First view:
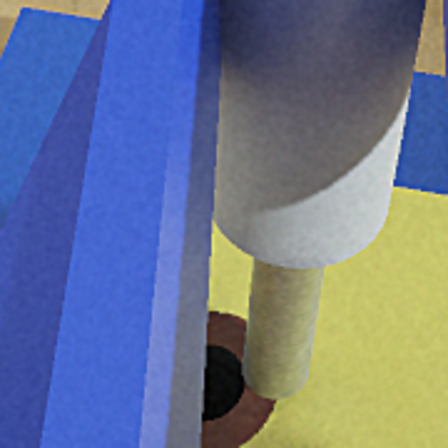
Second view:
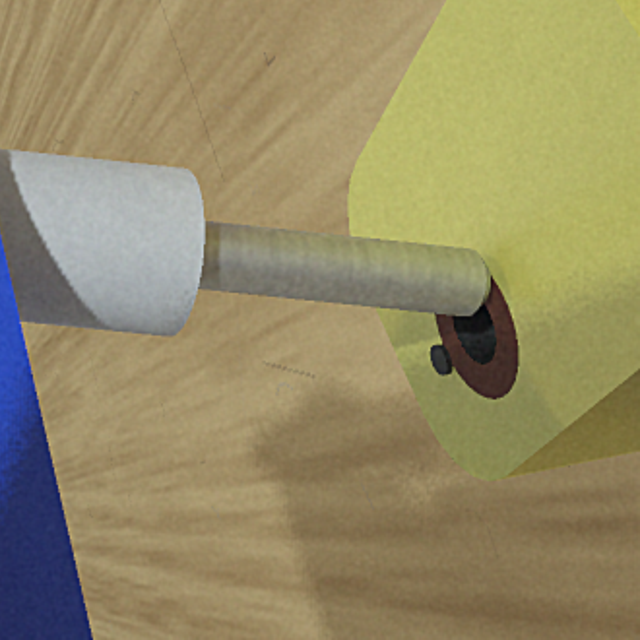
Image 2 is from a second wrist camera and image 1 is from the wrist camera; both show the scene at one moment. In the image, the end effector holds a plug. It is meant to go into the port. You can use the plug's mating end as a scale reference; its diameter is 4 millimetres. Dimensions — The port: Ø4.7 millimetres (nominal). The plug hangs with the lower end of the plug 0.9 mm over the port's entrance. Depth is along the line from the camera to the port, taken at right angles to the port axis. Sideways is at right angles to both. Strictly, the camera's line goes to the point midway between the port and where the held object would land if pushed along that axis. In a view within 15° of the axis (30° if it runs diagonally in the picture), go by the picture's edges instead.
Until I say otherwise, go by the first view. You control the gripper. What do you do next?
Tilt the plug's tail end 16° to the left and 6° toward the viewer, pivoting on its tip. Move the plug 0.4 cm to the left and 0.2 cm away from the viewer. Then slide it straight in.

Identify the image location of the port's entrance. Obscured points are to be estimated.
(207, 382)

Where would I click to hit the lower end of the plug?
(274, 374)

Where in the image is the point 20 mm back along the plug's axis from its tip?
(300, 166)

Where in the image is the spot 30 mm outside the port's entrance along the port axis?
(93, 158)

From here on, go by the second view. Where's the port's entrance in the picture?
(474, 325)

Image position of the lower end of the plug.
(477, 283)

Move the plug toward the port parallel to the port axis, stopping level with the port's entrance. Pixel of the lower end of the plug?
(492, 280)

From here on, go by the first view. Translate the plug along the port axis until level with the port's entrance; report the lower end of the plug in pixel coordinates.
(277, 380)

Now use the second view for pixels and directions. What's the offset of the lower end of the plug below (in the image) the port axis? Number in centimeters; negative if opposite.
-0.2

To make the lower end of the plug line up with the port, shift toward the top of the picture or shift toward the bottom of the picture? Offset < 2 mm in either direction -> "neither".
down
